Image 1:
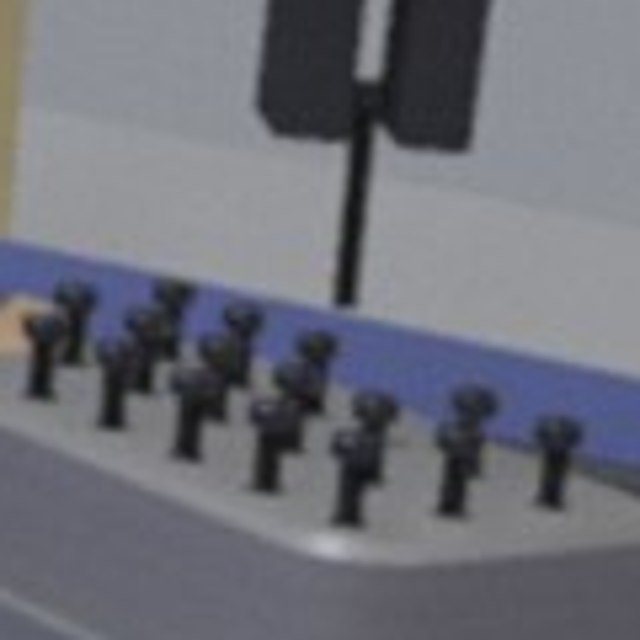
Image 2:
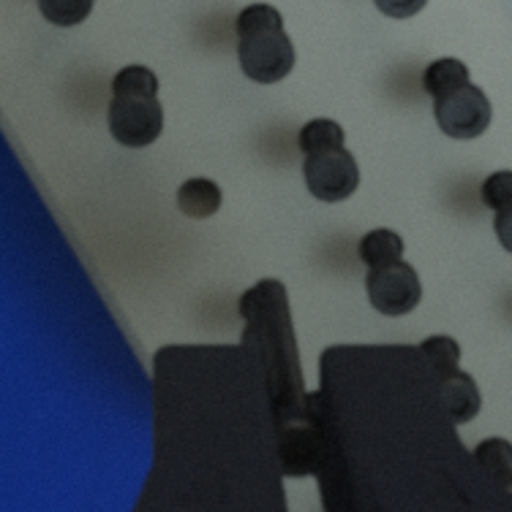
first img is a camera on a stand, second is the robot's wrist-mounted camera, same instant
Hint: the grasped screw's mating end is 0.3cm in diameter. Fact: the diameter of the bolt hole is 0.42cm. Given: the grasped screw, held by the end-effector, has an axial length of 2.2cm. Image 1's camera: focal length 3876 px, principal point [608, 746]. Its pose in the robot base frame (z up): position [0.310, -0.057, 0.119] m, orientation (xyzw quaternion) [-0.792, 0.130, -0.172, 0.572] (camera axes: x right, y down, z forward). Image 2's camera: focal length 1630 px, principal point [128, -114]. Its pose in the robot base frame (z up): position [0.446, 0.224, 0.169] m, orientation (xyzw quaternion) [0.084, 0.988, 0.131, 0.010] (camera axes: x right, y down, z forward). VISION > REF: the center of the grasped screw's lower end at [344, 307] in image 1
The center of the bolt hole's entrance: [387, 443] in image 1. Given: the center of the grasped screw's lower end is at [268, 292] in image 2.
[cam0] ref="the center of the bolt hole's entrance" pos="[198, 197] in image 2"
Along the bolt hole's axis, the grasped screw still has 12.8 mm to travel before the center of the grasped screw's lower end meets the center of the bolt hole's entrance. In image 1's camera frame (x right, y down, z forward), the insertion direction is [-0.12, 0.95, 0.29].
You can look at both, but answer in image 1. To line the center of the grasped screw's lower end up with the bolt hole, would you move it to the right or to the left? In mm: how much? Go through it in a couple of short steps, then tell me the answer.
Tip at [344, 307], bolt hole at [387, 443]
Gap along the axis ≈ 12.8 mm
Pushed straight in, it lands at [330, 434]
Its miss has a component of 57.0 px to the left
Scale that way ≈ 10.17 px/mm
Offset = 57.0 / 10.17 = 5.6 mm
=> right, 5.6 mm

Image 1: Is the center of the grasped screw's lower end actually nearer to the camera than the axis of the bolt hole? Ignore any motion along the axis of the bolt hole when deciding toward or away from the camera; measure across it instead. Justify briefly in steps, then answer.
Image 1: tip at [344, 307], bolt hole at [387, 443]
Image 2: tip at [268, 292], bolt hole at [198, 197]
Let g be the gap along the axis, d the offset away from image 1's camera, and s the offset to the right in image 1
s ≈ -5.6 mm
In image 1 it looks 12.7 mm out along the axis: 0.98 g + 0.22 d = 12.7
In image 2 it looks 8.2 mm out along the axis: 0.44 g + 0.85 d - 0.27 s = 8.2
Solving: g = 12.7 mm, d = 1.3 mm
=> no
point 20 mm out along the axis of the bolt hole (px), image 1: [409, 242]
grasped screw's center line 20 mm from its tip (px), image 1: [365, 103]
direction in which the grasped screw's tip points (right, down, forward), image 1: [-0.12, 0.95, 0.29]
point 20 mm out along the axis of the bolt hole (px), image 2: [210, 312]
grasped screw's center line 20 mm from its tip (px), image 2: [292, 433]
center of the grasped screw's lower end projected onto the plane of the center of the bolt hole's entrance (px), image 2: [256, 221]
